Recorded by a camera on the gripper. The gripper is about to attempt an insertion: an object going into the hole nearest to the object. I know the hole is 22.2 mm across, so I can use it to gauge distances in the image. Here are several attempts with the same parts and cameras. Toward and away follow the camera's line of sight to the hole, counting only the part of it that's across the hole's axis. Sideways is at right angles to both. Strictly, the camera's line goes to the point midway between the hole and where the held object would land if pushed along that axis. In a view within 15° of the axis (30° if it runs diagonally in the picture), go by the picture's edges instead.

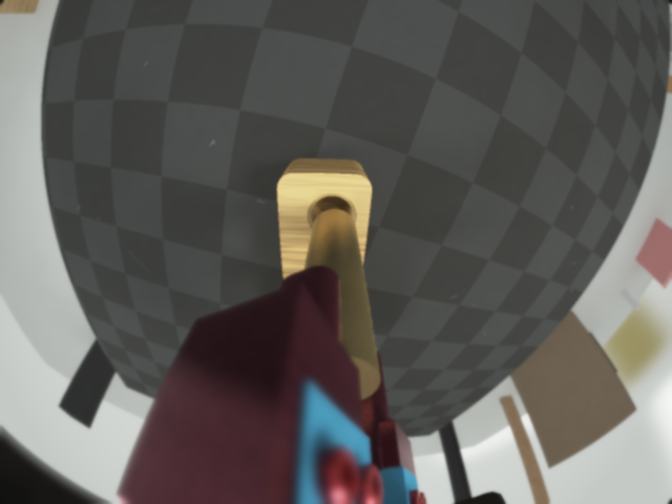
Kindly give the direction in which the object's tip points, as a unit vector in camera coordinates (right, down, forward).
[0.00, -0.47, 0.88]

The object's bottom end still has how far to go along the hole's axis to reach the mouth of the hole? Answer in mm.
11 mm

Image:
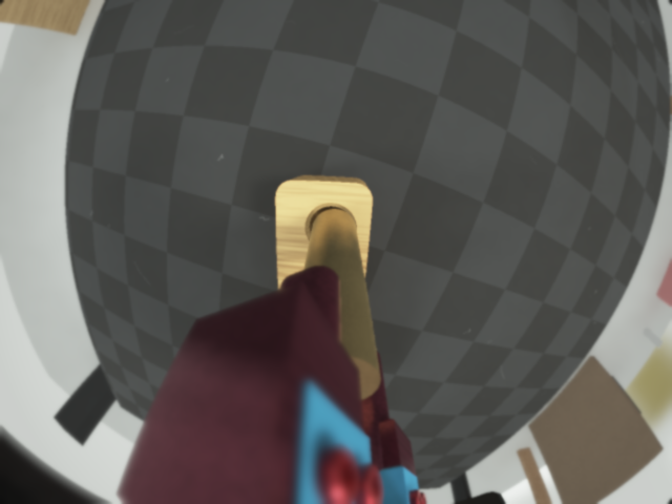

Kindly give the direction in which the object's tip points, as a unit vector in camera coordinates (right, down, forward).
[0.00, -0.47, 0.88]

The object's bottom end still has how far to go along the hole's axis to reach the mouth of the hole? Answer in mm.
2 mm

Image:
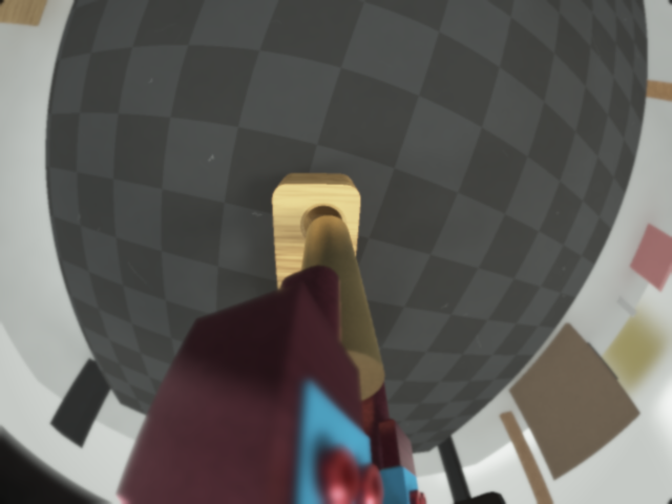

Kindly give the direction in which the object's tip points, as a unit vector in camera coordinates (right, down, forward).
[-0.05, -0.43, 0.90]

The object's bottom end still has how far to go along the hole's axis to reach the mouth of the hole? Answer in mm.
18 mm

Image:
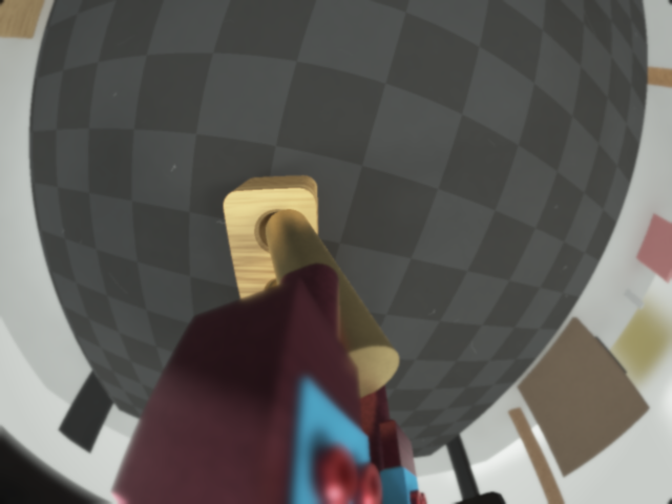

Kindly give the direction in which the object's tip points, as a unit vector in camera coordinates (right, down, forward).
[-0.33, -0.45, 0.83]

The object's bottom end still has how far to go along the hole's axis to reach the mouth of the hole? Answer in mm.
8 mm

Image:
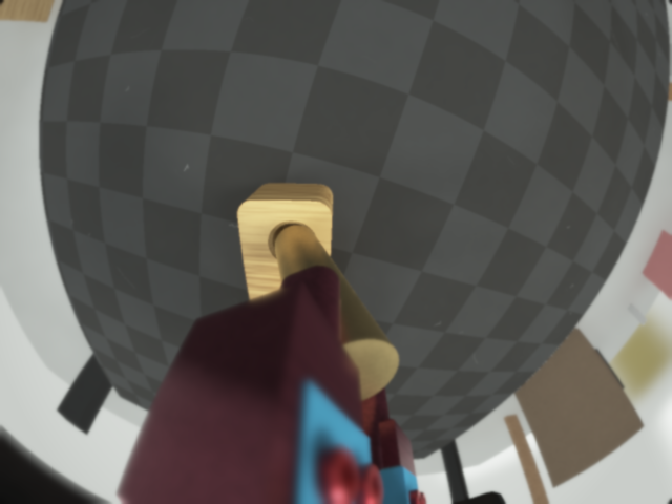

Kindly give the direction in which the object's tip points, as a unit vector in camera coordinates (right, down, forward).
[-0.28, -0.35, 0.89]

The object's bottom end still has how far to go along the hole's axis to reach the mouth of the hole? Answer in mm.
4 mm

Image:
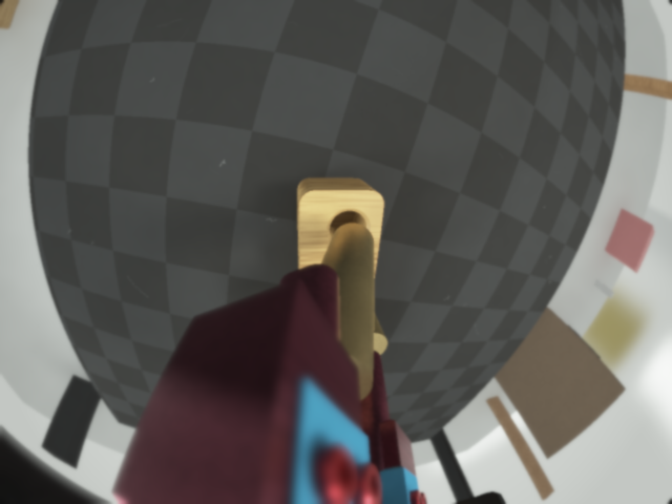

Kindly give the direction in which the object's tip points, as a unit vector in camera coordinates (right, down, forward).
[0.13, -0.38, 0.91]

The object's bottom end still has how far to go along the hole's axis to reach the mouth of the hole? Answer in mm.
21 mm
